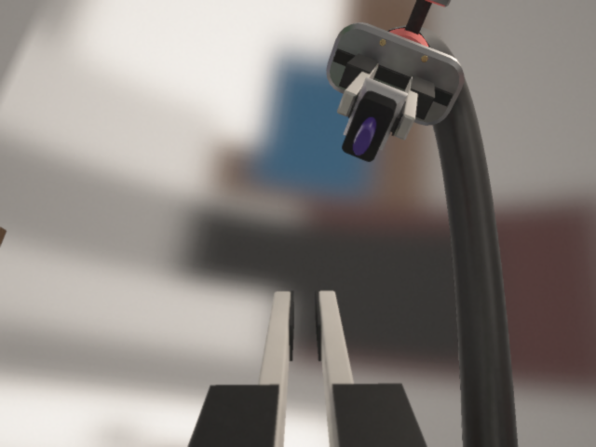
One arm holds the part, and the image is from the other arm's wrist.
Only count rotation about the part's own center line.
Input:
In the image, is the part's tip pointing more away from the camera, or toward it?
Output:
toward

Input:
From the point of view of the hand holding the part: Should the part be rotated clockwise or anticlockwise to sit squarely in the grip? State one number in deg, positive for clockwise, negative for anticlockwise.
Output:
0
